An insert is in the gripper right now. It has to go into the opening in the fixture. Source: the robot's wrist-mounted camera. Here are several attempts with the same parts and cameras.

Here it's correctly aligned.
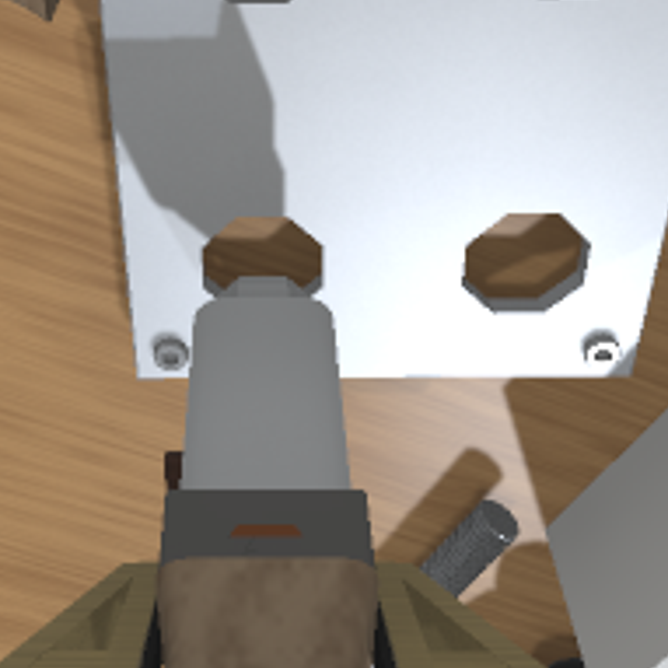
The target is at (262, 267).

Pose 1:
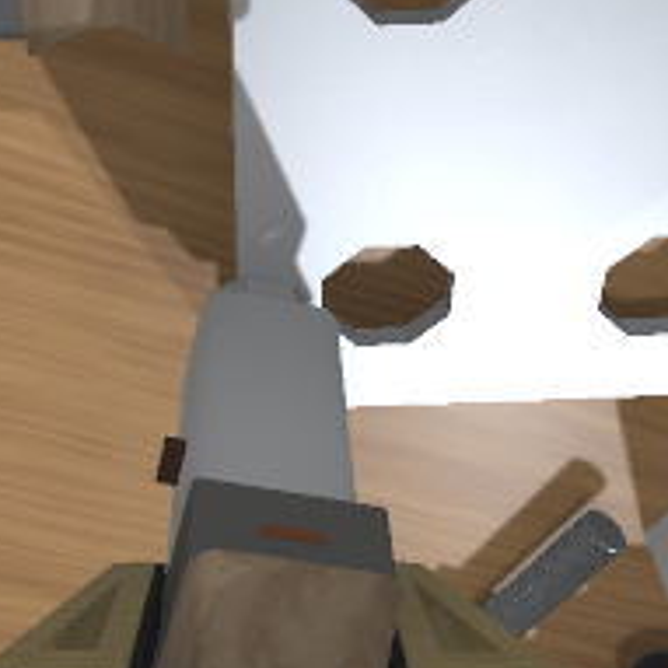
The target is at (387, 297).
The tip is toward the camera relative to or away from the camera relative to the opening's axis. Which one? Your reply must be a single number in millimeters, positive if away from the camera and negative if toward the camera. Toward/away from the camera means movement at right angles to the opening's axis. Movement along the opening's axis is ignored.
0.1

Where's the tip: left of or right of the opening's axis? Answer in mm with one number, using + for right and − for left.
-16.7

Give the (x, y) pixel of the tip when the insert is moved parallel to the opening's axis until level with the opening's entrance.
(257, 316)

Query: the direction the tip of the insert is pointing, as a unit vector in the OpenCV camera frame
[0.02, -0.54, 0.84]

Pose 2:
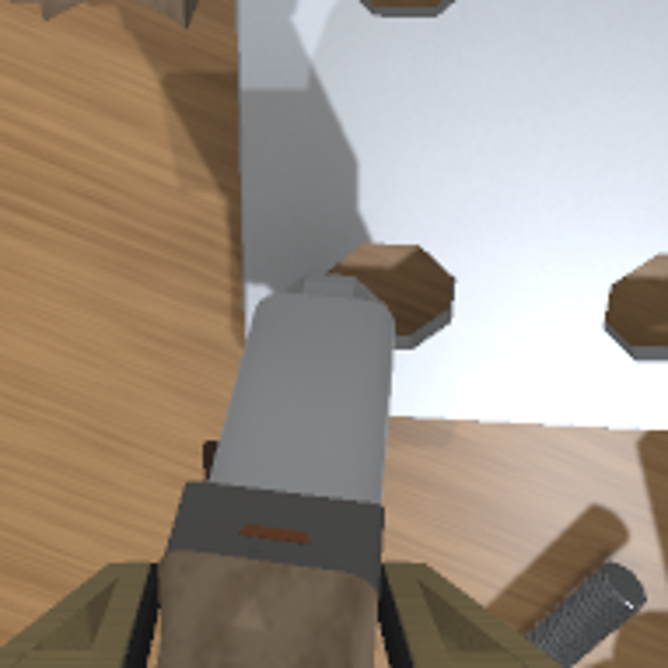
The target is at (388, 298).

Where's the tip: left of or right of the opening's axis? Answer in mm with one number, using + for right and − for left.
-7.4

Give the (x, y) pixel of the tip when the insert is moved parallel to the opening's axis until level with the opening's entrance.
(331, 296)

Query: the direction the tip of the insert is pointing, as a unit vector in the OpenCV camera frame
[0.19, -0.55, 0.82]
